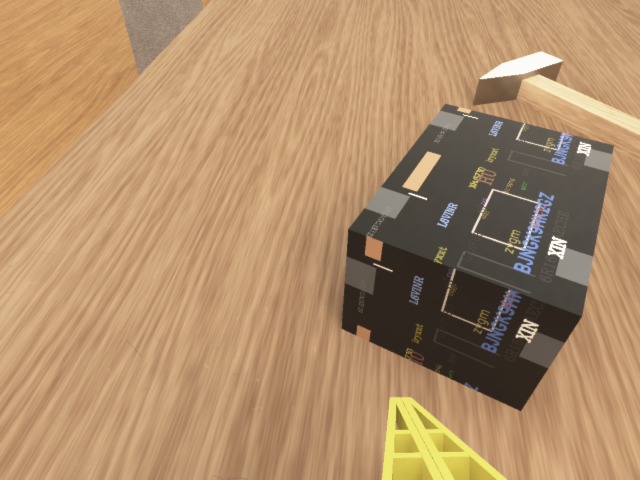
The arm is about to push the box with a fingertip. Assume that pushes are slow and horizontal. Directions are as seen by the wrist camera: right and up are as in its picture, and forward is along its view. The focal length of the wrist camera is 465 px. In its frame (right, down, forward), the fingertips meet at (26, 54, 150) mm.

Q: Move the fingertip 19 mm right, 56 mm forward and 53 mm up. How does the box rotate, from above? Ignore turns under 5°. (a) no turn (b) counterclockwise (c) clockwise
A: c

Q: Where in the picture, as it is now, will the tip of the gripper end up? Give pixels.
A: (420, 241)

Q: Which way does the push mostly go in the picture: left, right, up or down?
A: up

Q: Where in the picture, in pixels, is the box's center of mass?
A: (478, 236)

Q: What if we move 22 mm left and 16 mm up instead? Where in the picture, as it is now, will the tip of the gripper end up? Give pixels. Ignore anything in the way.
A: (331, 357)

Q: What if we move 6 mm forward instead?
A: (397, 399)

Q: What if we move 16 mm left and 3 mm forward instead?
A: (348, 403)

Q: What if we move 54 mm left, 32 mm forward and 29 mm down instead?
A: (247, 450)

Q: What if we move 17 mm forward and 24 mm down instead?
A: (392, 456)

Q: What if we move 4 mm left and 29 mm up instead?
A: (388, 317)
